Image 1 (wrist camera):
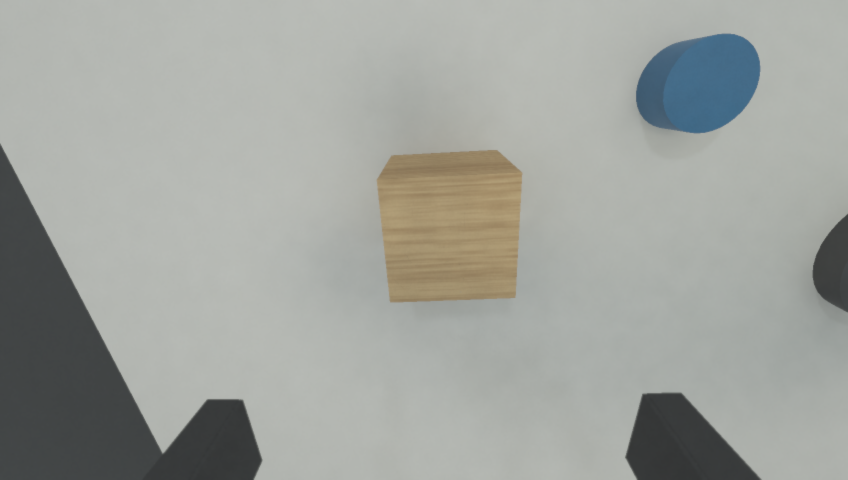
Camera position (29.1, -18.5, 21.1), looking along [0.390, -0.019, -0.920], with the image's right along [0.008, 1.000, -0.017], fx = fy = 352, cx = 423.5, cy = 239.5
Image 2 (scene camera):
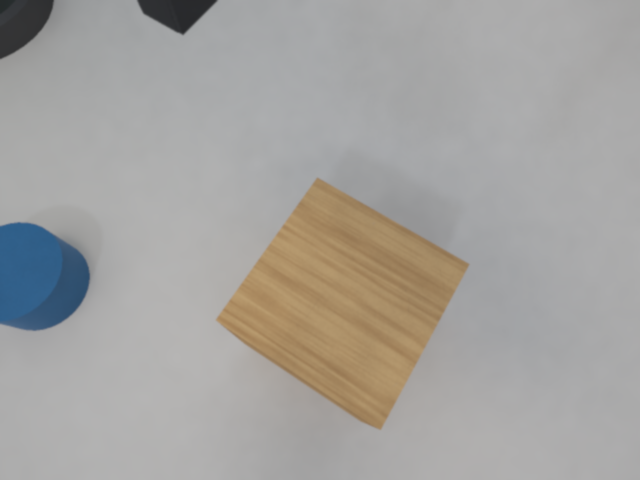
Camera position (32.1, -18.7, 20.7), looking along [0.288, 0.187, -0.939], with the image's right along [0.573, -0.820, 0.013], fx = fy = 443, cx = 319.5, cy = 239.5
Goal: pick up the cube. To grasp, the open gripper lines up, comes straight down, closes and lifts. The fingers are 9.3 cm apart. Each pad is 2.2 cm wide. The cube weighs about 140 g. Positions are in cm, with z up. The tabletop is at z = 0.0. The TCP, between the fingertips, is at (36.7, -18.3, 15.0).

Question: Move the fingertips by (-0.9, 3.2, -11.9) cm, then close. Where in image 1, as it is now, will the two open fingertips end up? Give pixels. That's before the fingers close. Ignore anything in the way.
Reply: (409, 226) and (580, 221)

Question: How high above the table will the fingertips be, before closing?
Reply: 3.0 cm

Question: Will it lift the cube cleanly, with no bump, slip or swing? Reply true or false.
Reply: false
